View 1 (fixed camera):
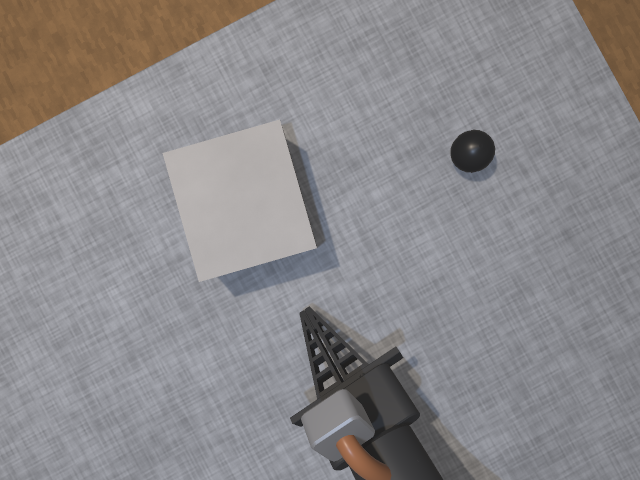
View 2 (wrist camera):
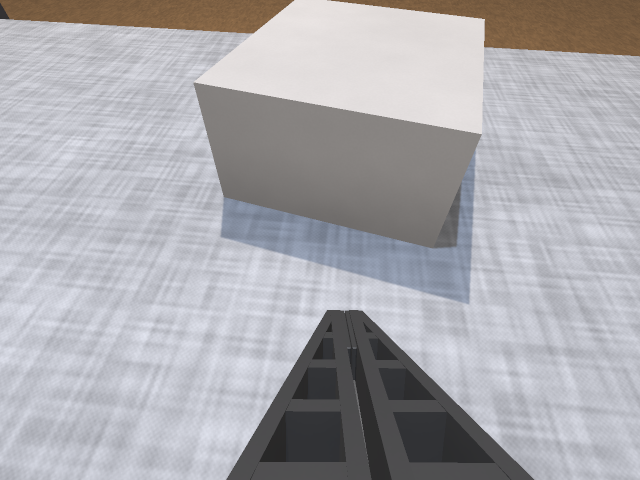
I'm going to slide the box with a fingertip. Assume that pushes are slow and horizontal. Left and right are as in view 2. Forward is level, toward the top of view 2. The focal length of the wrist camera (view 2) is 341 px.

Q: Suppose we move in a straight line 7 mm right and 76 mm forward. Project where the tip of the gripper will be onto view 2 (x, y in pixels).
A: [352, 179]

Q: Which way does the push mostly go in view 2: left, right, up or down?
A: up

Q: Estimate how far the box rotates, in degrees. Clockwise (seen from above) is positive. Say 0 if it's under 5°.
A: 0
